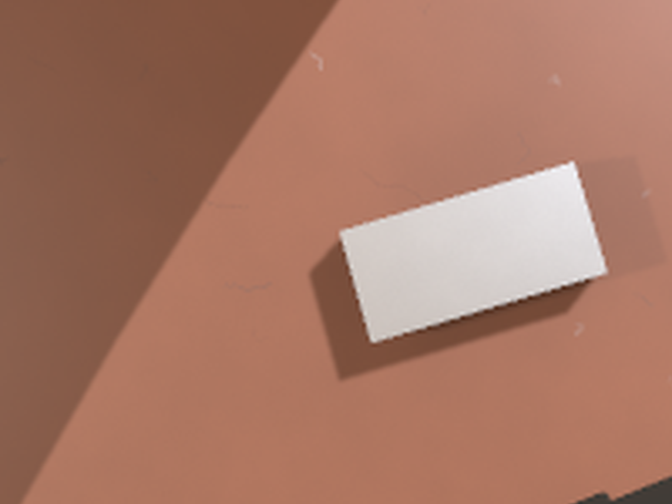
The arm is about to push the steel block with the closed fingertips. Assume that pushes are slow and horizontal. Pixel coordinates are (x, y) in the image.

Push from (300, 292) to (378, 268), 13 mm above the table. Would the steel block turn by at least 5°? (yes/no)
no
